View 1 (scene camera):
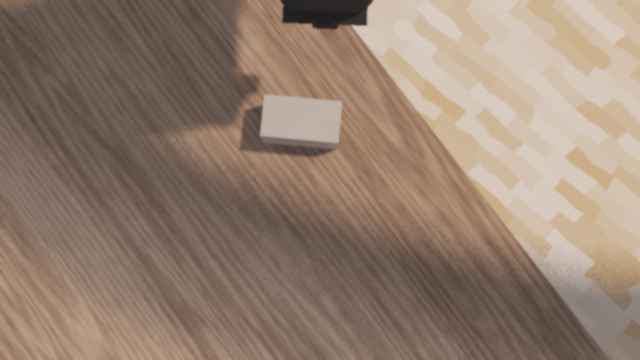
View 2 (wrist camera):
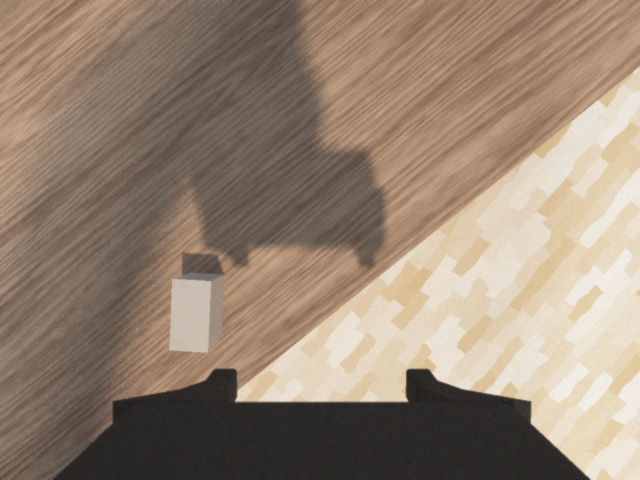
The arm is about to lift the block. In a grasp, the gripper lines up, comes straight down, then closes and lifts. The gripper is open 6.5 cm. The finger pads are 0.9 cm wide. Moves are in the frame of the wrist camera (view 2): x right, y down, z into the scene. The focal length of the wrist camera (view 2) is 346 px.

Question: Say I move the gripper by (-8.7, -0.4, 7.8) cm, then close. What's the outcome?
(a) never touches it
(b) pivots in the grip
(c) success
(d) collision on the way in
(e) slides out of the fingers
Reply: c
